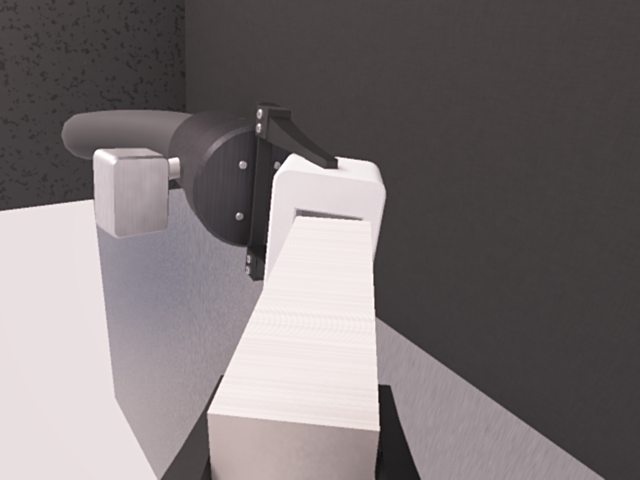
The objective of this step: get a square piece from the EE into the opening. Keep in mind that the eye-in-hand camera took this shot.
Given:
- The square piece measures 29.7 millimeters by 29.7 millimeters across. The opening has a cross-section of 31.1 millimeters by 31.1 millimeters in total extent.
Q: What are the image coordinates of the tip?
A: (331, 252)
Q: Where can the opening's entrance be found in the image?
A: (324, 245)
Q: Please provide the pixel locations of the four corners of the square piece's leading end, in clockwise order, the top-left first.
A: (296, 216), (370, 221), (364, 287), (295, 282)
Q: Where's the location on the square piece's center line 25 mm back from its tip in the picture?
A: (326, 280)
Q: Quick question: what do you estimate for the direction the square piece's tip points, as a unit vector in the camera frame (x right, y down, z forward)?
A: [0.09, -0.36, 0.93]
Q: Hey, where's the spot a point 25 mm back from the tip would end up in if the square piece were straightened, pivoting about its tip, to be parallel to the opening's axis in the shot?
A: (328, 279)
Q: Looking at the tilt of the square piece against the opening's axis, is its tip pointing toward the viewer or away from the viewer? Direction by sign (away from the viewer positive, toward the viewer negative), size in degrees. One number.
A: -1.0
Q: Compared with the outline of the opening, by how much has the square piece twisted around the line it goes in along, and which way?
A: Anticlockwise, 4.9°.
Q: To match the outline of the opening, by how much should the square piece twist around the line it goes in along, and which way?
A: Clockwise, 4.9°.
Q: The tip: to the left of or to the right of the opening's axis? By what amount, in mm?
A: right, 3.3 mm
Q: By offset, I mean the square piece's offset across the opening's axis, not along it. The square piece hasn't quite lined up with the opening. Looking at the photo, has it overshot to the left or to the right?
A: It has overshot to the right.
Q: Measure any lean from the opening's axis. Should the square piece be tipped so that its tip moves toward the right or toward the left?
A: Its tip should move toward the left.
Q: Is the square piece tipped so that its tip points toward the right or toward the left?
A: Its tip points toward the right.
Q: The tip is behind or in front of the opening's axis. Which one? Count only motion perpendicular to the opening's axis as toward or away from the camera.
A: in front
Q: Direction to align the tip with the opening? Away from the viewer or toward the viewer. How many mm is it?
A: away, 7.5 mm
